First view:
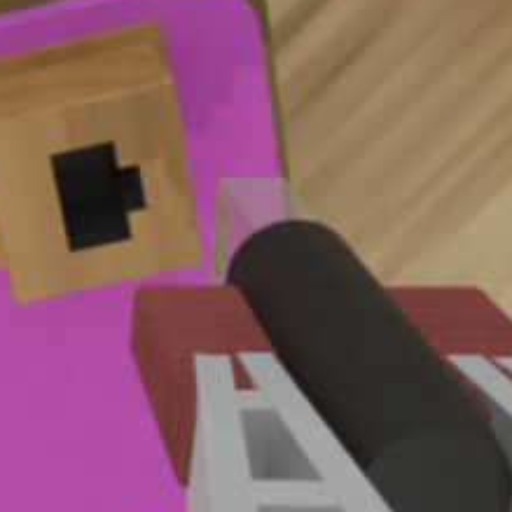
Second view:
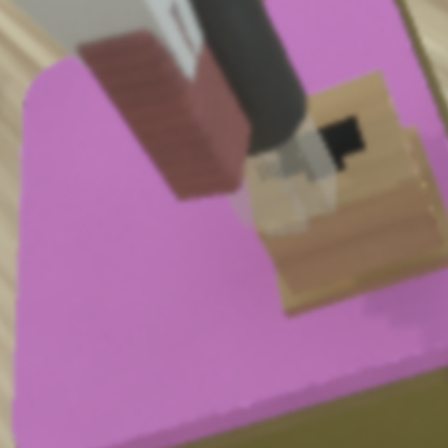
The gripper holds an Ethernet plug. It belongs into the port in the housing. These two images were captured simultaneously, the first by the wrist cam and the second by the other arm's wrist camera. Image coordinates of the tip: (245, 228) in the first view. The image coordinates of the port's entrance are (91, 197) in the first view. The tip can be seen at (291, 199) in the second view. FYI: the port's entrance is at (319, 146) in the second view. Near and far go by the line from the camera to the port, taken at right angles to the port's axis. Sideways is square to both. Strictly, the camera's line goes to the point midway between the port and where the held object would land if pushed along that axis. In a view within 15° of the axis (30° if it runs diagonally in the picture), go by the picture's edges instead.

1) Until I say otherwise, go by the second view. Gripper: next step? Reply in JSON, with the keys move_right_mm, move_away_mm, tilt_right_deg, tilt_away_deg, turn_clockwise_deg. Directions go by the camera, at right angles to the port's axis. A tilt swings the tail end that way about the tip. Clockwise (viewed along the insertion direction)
{"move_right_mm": 6.4, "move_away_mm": 13.6, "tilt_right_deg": 0, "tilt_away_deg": 0, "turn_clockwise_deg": -14}

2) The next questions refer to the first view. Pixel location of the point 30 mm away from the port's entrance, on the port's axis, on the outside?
(137, 316)

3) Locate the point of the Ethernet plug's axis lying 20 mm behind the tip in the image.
(300, 313)

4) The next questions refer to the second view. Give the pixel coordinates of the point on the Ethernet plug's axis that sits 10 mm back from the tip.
(263, 149)

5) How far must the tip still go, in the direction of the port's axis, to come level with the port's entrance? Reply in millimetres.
8 mm

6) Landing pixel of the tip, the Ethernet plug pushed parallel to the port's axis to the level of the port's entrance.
(310, 235)

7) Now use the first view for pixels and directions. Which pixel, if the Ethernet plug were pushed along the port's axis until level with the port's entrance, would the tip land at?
(227, 201)
